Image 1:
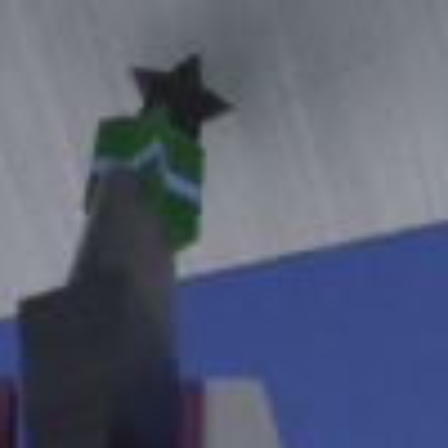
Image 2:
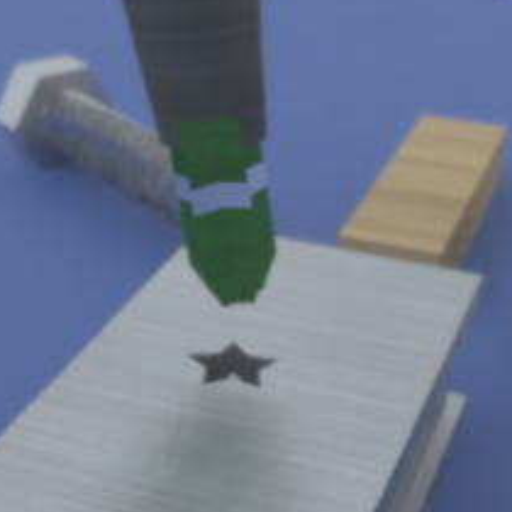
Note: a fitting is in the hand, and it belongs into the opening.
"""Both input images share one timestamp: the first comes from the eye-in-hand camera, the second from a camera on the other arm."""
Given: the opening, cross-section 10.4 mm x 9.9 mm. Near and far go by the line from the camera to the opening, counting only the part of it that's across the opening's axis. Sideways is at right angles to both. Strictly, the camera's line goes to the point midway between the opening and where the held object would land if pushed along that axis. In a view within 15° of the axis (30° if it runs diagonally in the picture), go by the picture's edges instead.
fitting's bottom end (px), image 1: (149, 131)
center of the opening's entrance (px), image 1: (176, 104)
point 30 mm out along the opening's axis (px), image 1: (124, 200)
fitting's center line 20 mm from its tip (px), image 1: (136, 234)
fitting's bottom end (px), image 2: (238, 296)
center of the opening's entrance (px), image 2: (232, 364)
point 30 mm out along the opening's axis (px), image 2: (243, 105)
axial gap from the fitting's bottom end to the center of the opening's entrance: 7.7 mm
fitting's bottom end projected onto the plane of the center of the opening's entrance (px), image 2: (235, 357)
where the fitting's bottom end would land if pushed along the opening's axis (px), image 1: (162, 110)
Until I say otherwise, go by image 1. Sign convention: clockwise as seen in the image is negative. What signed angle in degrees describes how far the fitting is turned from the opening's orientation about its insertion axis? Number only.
4
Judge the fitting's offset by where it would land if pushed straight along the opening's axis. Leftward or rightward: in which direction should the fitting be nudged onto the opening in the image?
Rightward
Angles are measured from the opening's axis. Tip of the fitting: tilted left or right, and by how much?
Left by 9°
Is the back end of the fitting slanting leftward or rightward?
It slants rightward.
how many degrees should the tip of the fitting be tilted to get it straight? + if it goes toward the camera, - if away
-6°
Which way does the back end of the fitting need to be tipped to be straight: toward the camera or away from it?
The back end needs to be tipped toward the camera.
